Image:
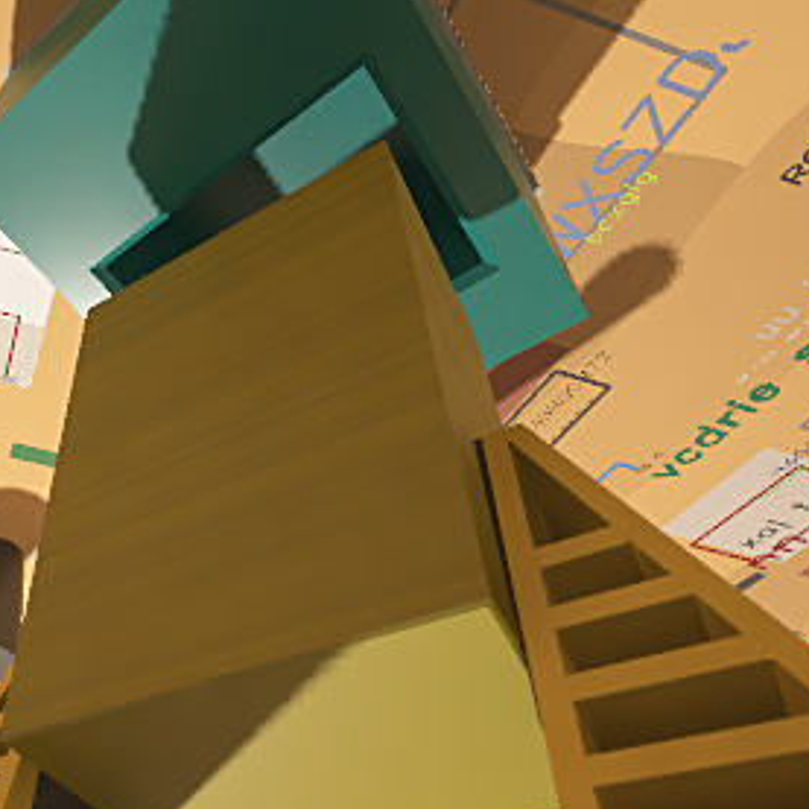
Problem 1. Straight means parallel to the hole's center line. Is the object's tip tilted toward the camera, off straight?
Yes.
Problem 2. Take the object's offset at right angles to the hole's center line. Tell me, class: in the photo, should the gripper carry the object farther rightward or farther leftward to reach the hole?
It should carry it farther rightward.
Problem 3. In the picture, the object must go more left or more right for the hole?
More right
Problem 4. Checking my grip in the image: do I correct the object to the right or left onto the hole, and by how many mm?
Right, 1.4 mm
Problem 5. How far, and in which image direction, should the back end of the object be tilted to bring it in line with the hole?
2° to the left
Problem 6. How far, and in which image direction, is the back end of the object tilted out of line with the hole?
2° to the right
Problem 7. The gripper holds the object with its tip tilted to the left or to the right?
The tip is tilted to the left.
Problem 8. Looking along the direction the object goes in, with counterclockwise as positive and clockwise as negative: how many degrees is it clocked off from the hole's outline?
-7°
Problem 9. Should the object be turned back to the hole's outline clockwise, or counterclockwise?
counterclockwise
